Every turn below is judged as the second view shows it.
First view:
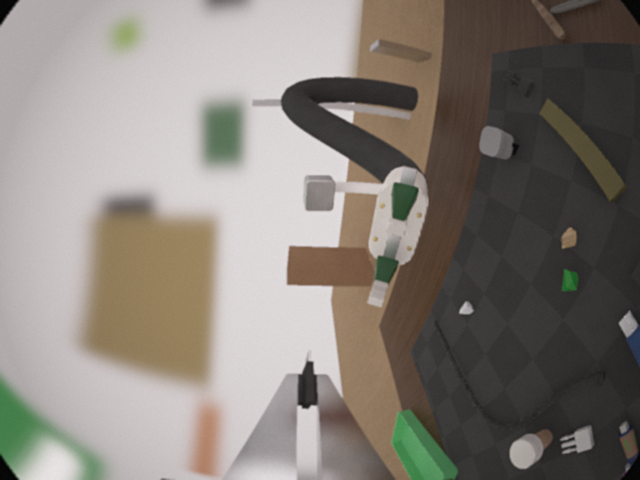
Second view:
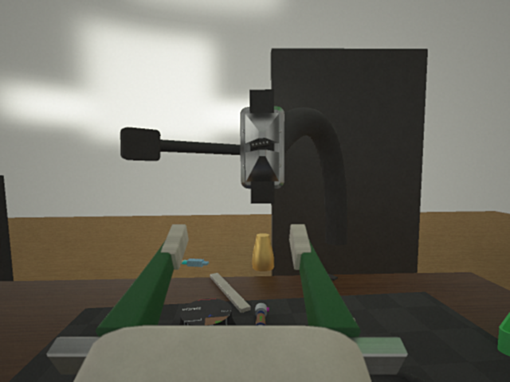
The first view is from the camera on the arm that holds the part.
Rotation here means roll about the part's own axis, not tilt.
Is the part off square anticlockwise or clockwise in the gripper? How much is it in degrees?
anticlockwise, 8°
